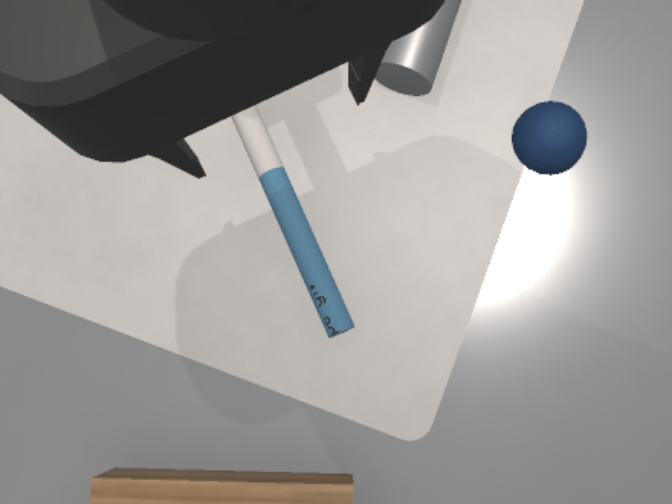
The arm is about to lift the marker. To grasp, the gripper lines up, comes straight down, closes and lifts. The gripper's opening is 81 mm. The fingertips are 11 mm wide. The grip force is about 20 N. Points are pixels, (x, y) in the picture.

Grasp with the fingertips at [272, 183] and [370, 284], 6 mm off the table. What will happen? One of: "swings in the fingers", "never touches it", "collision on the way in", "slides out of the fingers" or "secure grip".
collision on the way in
